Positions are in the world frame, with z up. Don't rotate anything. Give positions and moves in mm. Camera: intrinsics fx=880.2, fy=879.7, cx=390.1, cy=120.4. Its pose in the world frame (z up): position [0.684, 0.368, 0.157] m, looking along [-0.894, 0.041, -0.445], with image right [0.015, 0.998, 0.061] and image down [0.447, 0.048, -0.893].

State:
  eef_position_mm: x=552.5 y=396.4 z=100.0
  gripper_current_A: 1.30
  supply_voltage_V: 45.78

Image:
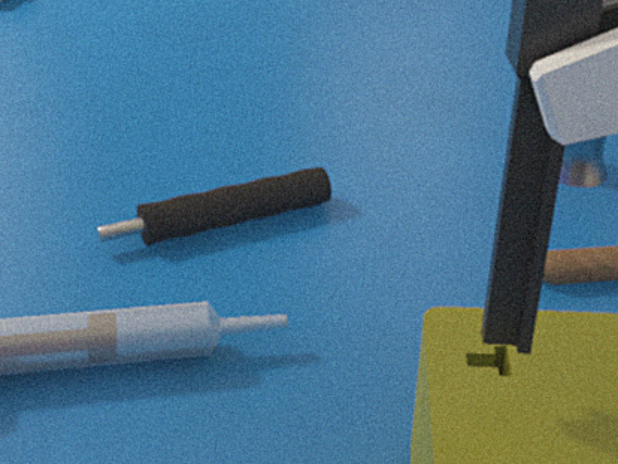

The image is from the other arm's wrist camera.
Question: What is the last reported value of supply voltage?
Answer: 45.78 V

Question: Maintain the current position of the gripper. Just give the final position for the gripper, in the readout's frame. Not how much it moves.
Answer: x=552.5 y=396.4 z=100.0
